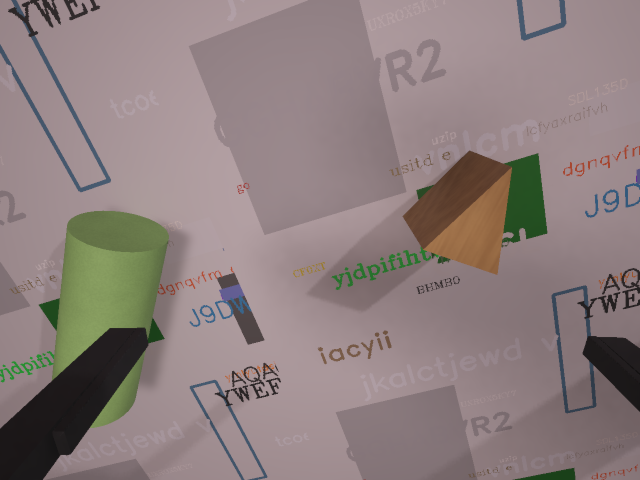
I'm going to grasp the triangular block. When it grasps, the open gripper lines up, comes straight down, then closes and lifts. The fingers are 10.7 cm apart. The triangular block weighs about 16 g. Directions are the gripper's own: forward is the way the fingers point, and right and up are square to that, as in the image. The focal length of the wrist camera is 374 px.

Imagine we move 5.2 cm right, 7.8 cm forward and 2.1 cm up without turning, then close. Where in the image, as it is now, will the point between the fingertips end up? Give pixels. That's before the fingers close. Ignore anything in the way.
(475, 185)

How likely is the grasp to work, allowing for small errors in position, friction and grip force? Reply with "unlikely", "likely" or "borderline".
likely

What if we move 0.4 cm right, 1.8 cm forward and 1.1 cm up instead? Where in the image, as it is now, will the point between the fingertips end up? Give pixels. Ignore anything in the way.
(375, 266)
